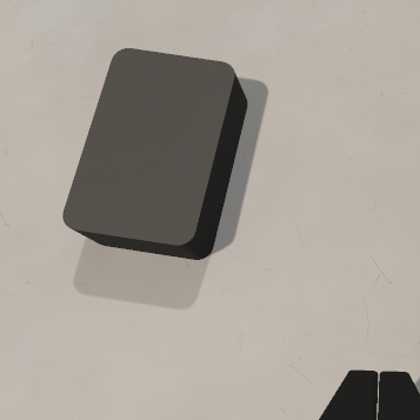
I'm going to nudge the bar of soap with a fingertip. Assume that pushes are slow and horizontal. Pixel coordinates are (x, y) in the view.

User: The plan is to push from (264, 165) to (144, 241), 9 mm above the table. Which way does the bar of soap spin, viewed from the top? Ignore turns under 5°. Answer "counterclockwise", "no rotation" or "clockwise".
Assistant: clockwise

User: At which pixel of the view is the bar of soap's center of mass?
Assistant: (163, 154)

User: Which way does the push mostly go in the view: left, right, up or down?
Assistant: left
